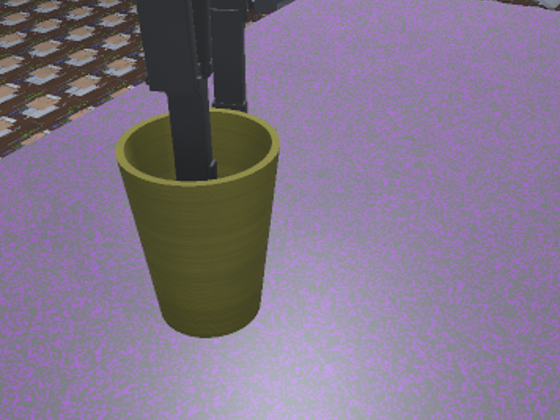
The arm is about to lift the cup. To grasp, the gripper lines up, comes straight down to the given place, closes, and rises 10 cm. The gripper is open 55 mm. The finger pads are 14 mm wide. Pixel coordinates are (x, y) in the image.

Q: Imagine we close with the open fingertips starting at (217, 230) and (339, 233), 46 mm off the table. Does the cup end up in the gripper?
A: Yes
